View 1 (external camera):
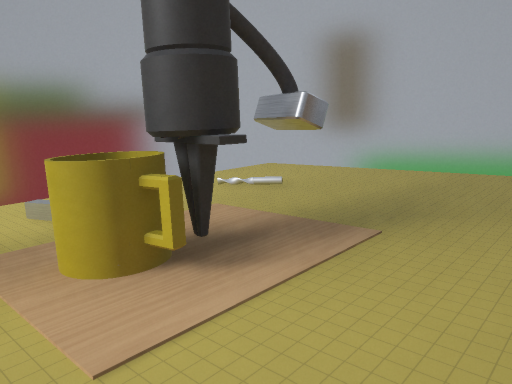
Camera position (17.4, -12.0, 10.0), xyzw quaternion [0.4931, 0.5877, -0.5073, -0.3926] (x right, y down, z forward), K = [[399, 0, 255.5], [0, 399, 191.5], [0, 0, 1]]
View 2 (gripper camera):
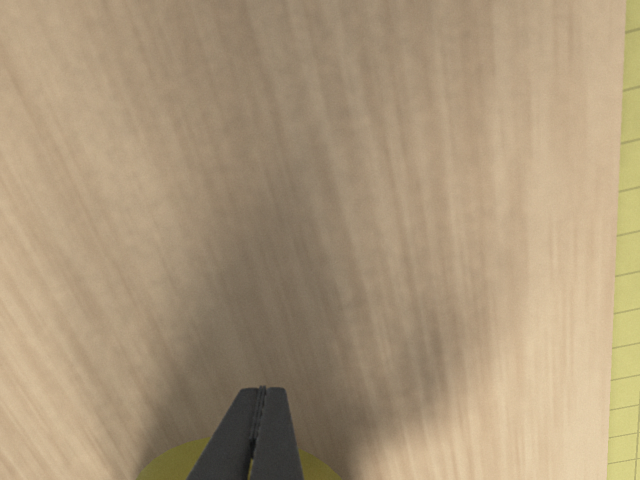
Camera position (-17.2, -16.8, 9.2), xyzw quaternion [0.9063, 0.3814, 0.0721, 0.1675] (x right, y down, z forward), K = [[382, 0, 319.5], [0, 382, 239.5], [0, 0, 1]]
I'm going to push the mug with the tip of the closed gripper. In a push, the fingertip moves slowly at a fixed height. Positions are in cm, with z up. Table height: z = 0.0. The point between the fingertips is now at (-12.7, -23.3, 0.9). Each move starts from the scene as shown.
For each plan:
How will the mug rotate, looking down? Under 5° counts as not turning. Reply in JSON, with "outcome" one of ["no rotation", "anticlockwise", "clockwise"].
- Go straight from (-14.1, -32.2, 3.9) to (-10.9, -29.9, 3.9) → {"outcome": "no rotation"}
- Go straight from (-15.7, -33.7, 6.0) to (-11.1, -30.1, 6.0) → {"outcome": "no rotation"}
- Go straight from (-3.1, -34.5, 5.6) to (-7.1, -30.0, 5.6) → {"outcome": "no rotation"}
